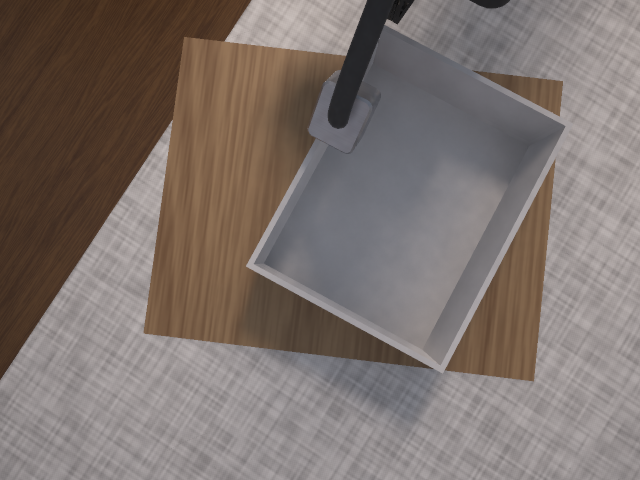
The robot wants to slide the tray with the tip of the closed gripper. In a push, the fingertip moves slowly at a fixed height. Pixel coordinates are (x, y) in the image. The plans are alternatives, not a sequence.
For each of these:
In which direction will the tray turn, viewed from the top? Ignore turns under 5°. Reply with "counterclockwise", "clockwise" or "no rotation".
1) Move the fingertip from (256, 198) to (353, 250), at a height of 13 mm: counterclockwise
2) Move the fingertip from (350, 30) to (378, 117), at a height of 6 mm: clockwise
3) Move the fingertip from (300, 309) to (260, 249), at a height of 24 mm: clockwise
